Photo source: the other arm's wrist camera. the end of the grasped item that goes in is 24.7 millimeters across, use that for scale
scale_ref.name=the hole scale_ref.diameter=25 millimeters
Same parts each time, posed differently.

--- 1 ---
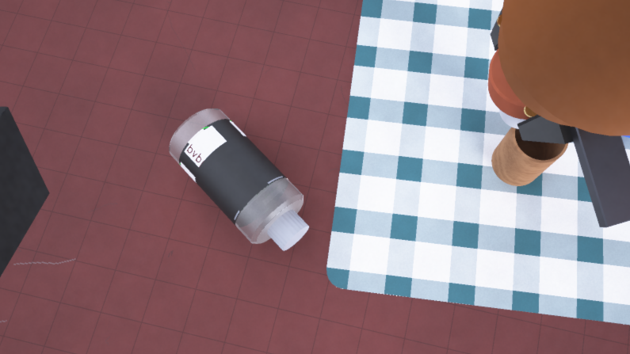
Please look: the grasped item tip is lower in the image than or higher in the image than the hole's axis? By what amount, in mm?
higher, 13.3 mm
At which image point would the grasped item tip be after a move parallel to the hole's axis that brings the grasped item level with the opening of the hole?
(520, 110)
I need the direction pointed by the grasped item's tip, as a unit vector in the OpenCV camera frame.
[0.19, 0.31, 0.93]

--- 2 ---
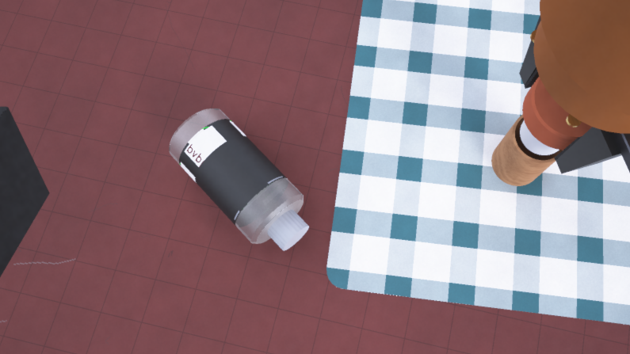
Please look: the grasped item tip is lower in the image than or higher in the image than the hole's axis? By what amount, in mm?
lower, 0.1 mm
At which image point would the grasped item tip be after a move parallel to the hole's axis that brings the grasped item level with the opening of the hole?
(540, 136)
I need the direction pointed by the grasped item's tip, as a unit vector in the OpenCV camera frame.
[0.00, 0.28, 0.96]

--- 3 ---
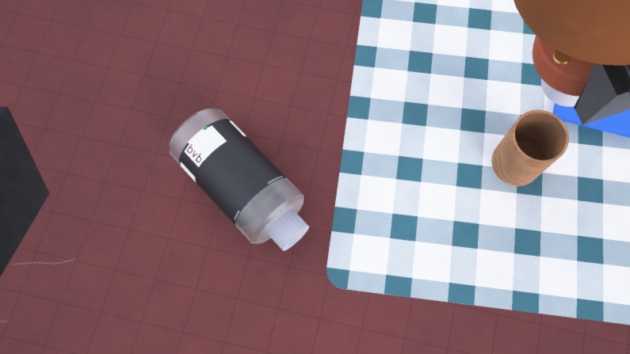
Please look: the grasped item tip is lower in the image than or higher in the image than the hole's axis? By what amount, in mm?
higher, 6.6 mm
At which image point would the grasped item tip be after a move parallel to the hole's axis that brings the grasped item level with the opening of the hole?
(533, 123)
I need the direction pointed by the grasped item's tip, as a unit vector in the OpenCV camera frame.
[0.19, 0.25, 0.95]

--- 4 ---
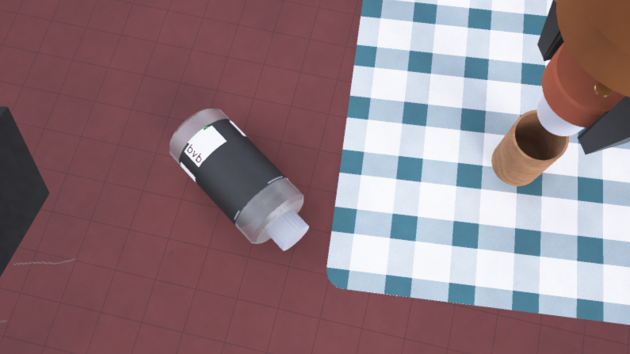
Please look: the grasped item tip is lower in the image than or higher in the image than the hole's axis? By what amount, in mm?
0.0 mm
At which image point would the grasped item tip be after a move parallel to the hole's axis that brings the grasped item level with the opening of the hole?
(540, 135)
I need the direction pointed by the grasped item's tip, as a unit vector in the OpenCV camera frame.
[0.00, 0.28, 0.96]

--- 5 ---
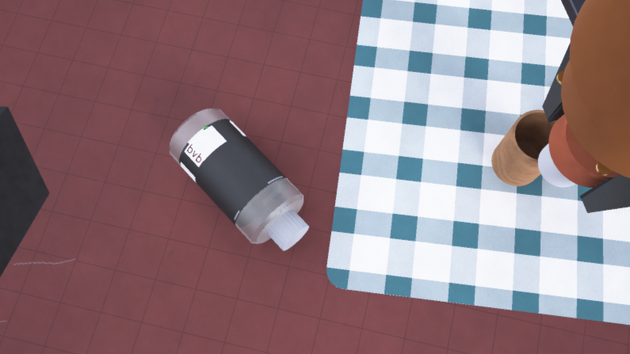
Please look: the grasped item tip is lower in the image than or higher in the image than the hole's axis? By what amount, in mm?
lower, 17.1 mm
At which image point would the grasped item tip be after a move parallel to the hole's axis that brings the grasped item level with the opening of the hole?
(555, 169)
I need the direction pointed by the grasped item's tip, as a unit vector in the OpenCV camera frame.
[-0.08, 0.25, 0.96]

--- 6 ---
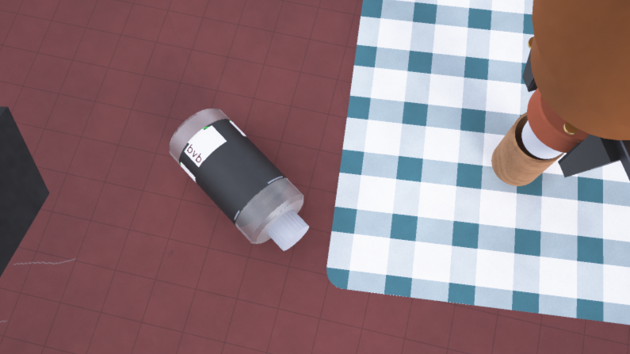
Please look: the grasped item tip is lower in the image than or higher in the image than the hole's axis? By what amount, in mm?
lower, 2.0 mm
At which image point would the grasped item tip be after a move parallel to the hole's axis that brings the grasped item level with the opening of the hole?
(542, 139)
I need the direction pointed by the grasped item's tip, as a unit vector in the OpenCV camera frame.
[-0.04, 0.30, 0.95]

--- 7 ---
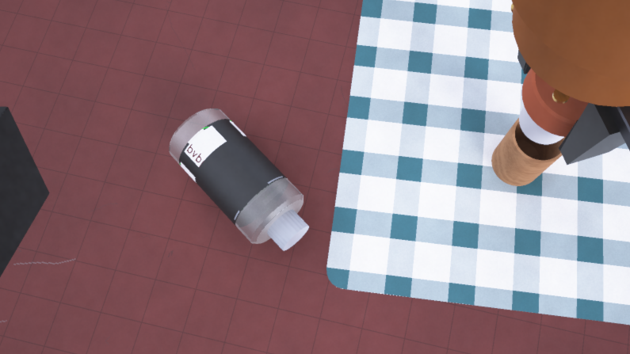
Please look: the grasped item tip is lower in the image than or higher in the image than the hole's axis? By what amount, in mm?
lower, 3.1 mm
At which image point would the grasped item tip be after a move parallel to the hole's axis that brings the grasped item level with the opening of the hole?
(525, 141)
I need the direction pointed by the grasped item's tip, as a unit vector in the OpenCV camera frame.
[0.00, 0.28, 0.96]
